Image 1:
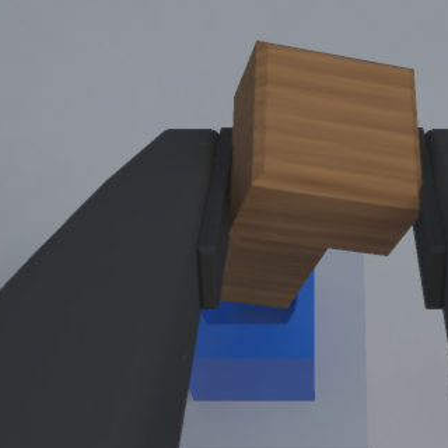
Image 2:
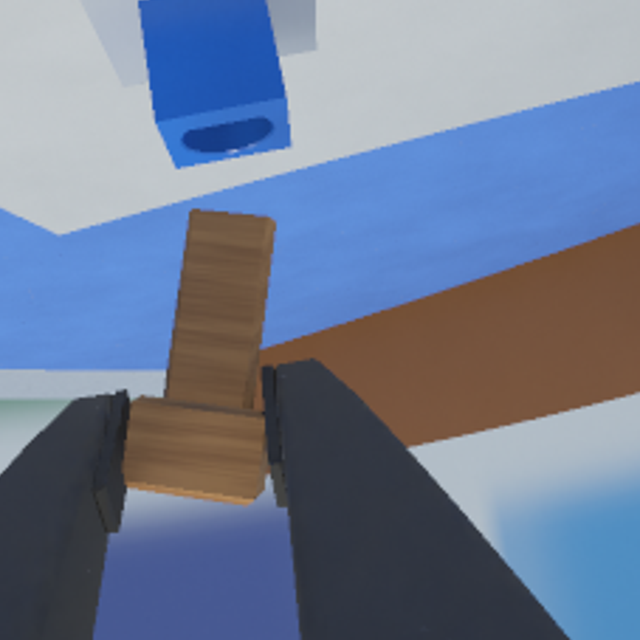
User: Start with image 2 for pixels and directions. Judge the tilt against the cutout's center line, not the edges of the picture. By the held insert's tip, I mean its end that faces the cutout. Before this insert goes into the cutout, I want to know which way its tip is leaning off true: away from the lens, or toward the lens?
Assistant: Toward the lens
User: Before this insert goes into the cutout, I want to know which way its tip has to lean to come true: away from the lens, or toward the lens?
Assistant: Away from the lens
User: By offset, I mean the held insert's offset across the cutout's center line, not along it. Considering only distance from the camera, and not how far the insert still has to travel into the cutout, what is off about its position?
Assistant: It is too close to the camera
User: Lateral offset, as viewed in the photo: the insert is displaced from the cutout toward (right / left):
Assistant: Left
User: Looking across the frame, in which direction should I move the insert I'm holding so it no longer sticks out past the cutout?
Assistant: To the right.
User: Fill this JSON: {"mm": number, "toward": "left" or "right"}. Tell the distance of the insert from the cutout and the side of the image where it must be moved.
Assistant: {"mm": 1, "toward": "right"}
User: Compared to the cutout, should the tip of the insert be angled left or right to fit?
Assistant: Left.
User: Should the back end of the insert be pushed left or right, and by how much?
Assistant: Right, 17°
